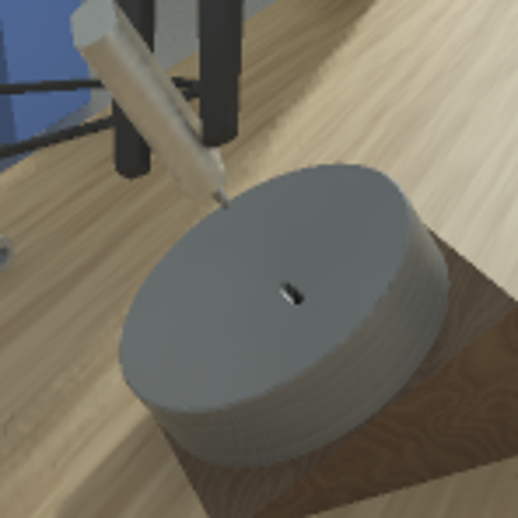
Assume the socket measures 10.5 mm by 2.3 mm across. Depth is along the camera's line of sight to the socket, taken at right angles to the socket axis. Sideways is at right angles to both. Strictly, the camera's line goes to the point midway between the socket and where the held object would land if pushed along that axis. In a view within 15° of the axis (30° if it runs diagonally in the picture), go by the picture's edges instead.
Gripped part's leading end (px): (225, 201)
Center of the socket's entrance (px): (291, 292)
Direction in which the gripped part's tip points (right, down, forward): [0.45, 0.69, 0.57]
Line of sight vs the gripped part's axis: 61°
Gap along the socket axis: 2.9 cm
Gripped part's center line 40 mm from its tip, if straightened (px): (121, 58)
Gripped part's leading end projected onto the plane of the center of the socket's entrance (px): (289, 289)
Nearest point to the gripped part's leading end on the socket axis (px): (227, 204)
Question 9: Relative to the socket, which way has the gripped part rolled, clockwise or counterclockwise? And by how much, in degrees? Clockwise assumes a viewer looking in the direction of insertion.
Unclear from this view: probably between 40° clockwise and 7° clockwise. I'd look again from closer, or from another side.
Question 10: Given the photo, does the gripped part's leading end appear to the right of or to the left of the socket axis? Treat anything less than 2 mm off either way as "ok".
ok
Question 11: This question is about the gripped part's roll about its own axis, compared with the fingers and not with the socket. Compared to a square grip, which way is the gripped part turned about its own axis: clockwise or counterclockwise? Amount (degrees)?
Unclear from this view: somewhere between 13° counterclockwise and 46° counterclockwise. I'd look again from closer, or from another side.
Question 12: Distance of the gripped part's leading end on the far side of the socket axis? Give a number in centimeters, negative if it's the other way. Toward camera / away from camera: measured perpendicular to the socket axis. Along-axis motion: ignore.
+0.2
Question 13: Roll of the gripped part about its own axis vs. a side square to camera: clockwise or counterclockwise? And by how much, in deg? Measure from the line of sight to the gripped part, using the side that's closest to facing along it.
Can't tell exactly from this view: somewhere between 19° clockwise and 15° counterclockwise. I'd look again from closer, or from another side.
